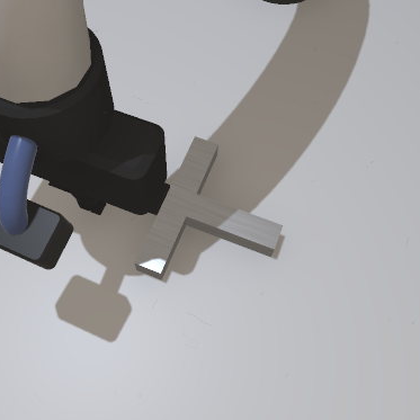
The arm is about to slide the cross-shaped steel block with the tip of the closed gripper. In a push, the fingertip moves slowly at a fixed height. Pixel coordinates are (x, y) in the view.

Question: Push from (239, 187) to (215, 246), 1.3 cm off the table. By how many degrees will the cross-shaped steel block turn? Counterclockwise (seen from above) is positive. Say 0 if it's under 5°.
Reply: -27
